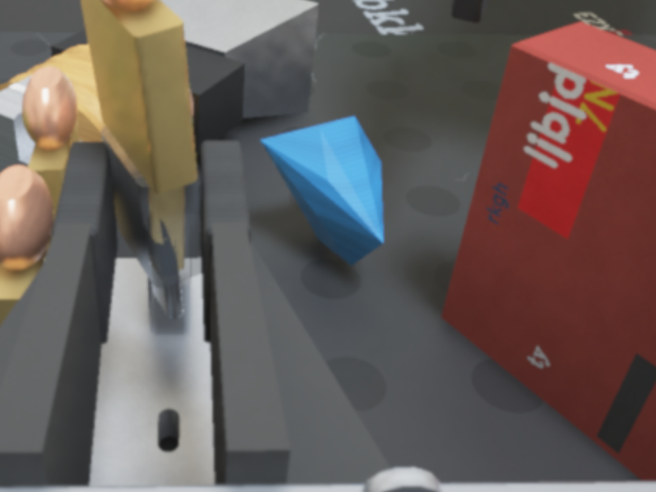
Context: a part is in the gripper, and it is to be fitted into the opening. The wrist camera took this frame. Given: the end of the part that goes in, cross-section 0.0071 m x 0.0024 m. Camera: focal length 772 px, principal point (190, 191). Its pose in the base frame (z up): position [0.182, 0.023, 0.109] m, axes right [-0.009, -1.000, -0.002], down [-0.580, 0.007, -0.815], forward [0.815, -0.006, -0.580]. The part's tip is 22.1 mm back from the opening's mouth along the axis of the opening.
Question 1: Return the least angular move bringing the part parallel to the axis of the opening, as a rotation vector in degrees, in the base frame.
[4, 4, 0]
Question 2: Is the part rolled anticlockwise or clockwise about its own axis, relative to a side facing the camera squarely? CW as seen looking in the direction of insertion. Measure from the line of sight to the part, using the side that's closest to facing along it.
Anticlockwise
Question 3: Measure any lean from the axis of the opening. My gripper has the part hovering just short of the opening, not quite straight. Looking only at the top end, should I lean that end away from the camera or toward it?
Away from the camera.
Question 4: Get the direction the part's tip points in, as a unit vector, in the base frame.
[0.07, -0.07, -0.99]
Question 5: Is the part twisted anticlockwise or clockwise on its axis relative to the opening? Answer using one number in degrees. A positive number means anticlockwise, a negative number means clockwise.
25
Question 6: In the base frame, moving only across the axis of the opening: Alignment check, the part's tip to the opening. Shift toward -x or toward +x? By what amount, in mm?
-x, 5.0 mm
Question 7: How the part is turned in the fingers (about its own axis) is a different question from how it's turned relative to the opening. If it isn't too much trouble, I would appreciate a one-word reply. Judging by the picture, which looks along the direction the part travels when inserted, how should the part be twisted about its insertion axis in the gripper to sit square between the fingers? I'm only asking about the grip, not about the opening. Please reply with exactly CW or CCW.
CW
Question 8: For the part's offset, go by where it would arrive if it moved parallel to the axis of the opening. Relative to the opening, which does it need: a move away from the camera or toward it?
toward
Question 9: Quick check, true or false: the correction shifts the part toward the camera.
True
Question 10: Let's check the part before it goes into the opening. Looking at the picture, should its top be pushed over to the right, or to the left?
Right
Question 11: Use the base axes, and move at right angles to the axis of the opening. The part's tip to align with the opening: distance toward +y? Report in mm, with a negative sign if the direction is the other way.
0.3
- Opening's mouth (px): (168, 430)
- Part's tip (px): (168, 302)
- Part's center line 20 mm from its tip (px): (153, 194)
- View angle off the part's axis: 43°
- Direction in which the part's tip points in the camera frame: [0.08, 0.77, 0.63]
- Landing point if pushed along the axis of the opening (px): (170, 404)
